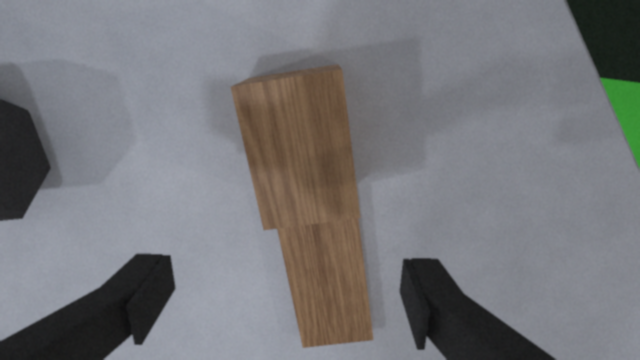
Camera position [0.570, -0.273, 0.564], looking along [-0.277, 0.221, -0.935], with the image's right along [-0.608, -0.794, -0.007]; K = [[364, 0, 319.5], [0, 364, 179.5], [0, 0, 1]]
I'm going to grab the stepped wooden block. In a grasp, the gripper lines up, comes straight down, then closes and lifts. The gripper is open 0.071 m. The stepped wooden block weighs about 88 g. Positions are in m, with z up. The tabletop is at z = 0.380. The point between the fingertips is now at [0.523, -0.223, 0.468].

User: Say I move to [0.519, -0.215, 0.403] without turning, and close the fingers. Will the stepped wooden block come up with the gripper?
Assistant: Yes

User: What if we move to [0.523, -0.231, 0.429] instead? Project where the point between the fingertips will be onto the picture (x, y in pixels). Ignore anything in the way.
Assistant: [310, 207]

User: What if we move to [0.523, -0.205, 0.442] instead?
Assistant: [257, 258]

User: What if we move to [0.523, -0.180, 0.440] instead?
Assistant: [211, 286]
